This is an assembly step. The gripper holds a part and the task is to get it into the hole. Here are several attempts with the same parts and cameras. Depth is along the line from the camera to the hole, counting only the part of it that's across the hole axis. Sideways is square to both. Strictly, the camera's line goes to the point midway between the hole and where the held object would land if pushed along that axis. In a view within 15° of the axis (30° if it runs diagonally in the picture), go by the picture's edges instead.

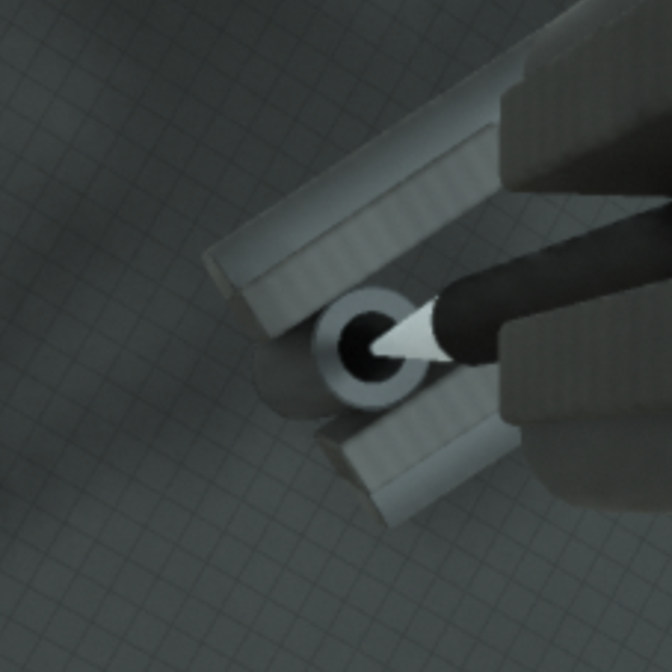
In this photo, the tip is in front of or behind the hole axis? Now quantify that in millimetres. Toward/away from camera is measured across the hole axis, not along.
0.1 mm behind
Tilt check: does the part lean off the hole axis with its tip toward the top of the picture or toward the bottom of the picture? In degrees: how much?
0°
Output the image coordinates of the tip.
(377, 348)
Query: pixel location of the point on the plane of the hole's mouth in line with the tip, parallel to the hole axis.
(374, 349)
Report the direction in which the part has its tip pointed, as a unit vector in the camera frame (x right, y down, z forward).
[-0.18, -0.03, 0.98]

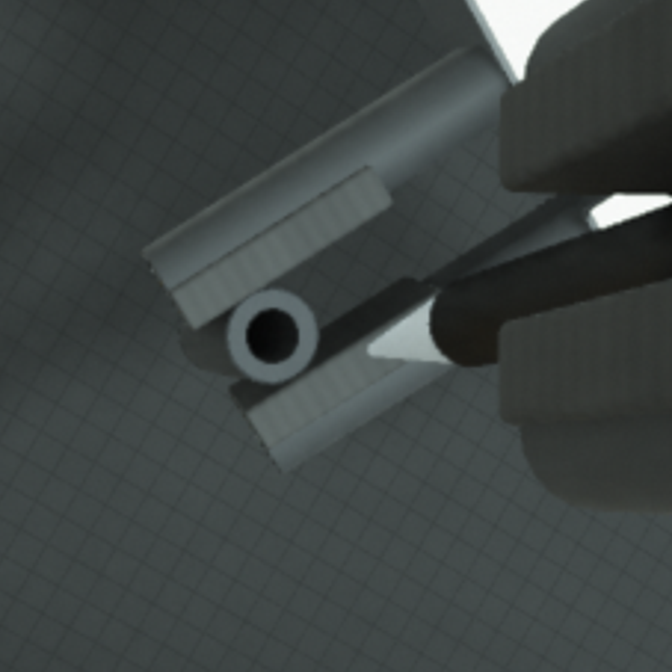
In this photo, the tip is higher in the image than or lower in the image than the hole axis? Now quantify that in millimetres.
0.2 mm lower
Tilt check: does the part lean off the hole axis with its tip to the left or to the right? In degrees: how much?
2° right
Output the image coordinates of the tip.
(374, 349)
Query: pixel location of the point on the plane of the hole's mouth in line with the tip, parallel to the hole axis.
(248, 337)
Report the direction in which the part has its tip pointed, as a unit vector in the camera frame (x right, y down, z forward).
[-0.18, -0.02, 0.98]

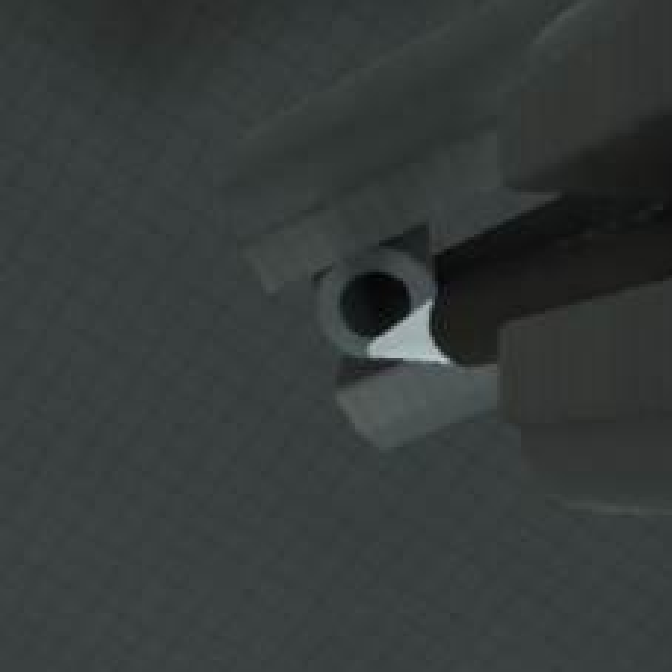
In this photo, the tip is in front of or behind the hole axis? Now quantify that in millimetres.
3.9 mm behind
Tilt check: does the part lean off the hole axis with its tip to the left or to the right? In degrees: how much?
16° left
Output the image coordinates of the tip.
(374, 349)
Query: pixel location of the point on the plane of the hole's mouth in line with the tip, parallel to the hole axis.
(373, 337)
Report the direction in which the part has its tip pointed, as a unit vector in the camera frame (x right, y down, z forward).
[-0.18, -0.02, 0.98]

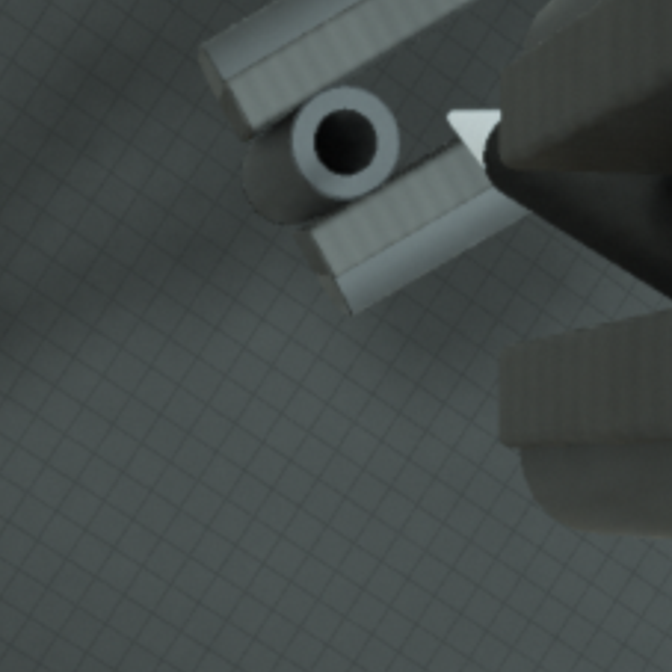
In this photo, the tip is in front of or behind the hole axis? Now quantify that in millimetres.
5.3 mm behind
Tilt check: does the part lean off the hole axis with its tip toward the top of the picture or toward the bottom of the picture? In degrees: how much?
10° up
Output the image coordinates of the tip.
(454, 117)
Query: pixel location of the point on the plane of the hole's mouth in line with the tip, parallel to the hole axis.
(395, 147)
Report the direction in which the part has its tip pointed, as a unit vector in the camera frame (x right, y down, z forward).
[-0.07, -0.33, 0.94]

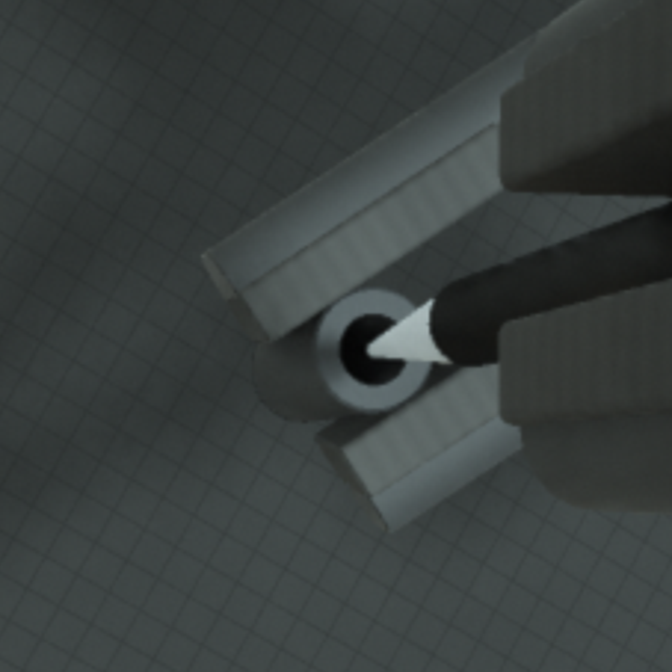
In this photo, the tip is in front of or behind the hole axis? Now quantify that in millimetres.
0.0 mm
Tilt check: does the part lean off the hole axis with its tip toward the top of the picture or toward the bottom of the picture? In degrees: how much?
0°
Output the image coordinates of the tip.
(374, 349)
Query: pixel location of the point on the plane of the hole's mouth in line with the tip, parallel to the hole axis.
(373, 349)
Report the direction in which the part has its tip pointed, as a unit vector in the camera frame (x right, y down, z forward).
[-0.18, -0.02, 0.98]

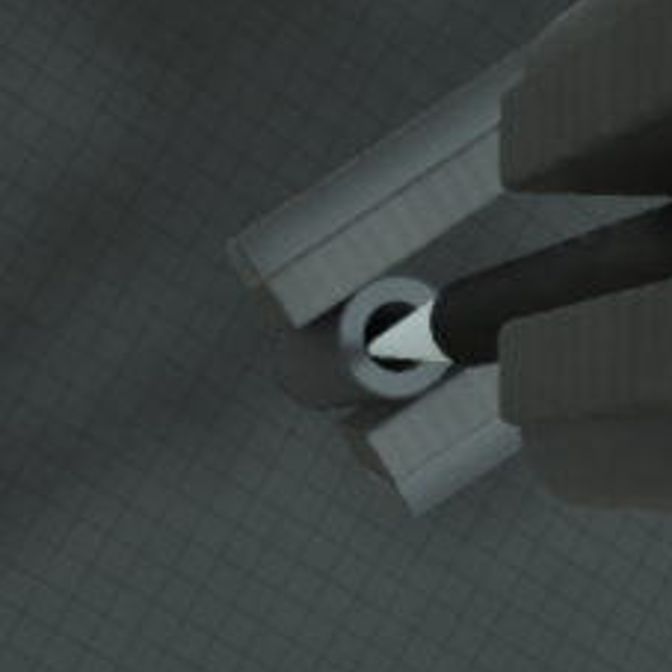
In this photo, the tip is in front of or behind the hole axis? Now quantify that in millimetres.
3.4 mm in front
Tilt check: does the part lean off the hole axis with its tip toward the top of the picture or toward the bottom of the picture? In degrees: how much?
0°
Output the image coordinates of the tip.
(375, 348)
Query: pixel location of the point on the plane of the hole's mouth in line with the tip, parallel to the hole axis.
(371, 349)
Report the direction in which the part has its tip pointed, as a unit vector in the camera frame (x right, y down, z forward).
[-0.18, -0.02, 0.98]

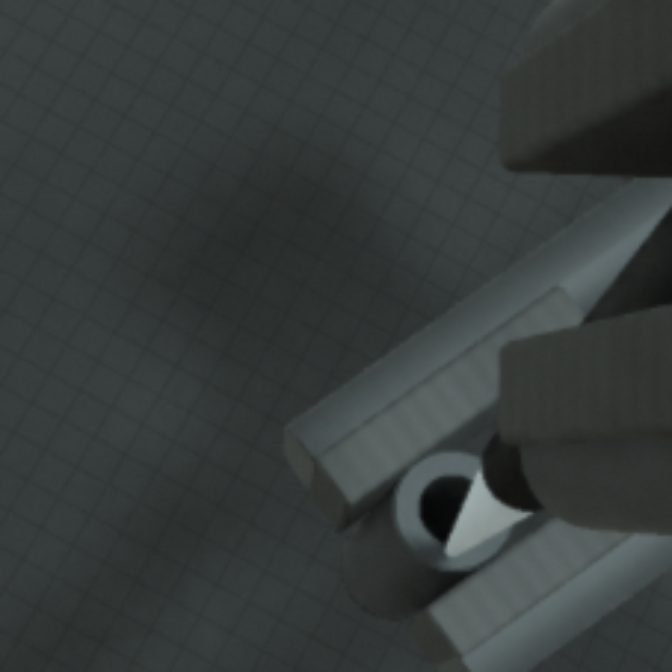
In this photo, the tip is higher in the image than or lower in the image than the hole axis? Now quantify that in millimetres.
4.7 mm lower
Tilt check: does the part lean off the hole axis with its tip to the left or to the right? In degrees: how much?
2° right
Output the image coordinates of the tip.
(452, 550)
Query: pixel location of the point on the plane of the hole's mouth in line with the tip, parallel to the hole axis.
(451, 550)
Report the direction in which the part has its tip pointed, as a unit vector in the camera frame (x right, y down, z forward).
[-0.07, 0.25, 0.97]

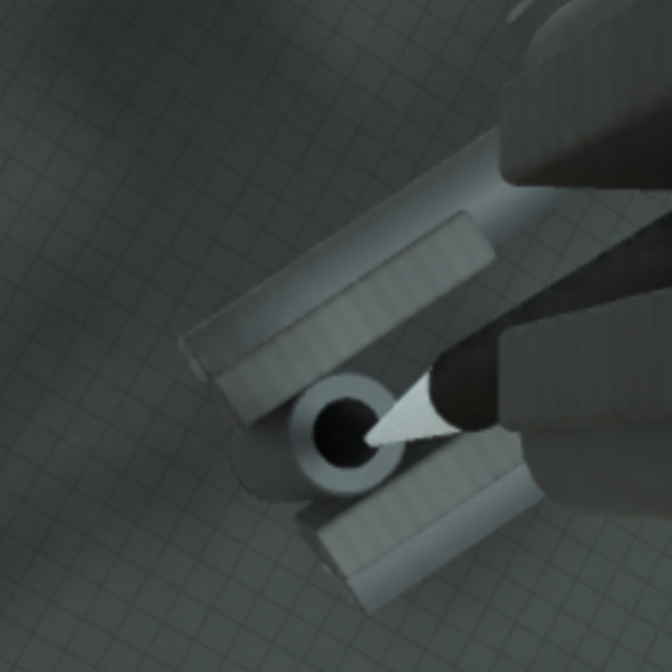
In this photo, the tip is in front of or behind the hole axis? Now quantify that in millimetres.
2.0 mm behind
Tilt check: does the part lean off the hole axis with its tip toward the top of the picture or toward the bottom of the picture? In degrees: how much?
5° down
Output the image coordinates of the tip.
(372, 438)
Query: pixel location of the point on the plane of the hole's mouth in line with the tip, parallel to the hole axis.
(366, 440)
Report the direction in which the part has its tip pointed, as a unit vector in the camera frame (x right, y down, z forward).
[-0.18, 0.10, 0.98]
